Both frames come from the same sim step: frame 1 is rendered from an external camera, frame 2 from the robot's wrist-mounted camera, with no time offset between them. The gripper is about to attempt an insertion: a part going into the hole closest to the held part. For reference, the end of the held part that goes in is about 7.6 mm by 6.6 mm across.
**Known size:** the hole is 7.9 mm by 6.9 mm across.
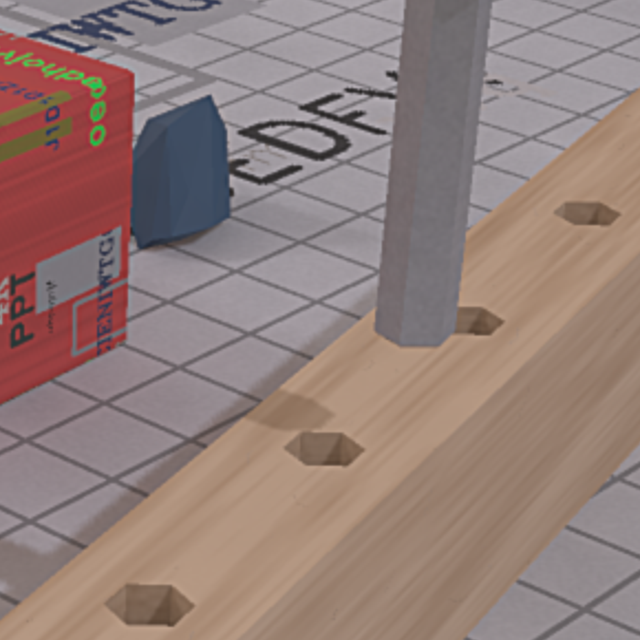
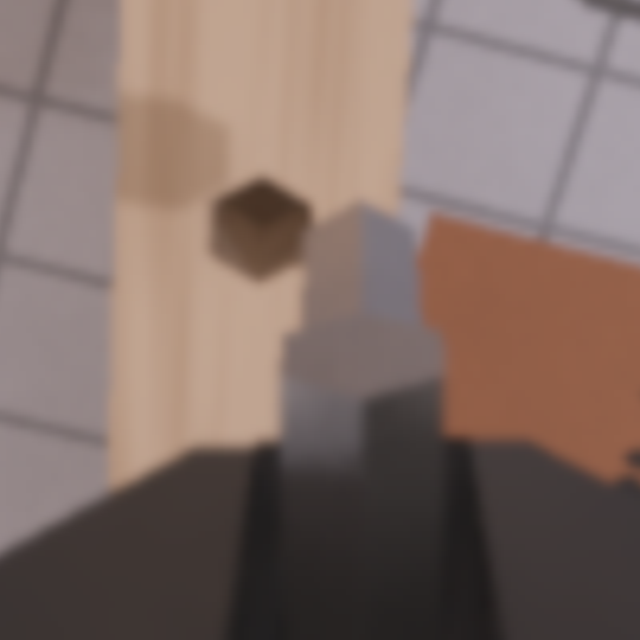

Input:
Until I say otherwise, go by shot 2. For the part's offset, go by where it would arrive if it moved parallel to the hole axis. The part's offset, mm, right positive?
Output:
6.3 mm

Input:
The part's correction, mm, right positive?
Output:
-6.3 mm

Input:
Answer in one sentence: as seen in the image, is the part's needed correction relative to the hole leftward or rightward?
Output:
Its needed correction is leftward.

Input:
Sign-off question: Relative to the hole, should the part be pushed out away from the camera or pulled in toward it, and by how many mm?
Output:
Out away from the camera, 4.0 mm

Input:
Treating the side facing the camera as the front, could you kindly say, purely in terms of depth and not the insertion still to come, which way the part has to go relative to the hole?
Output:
Toward the back

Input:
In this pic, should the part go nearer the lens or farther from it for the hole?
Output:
Farther
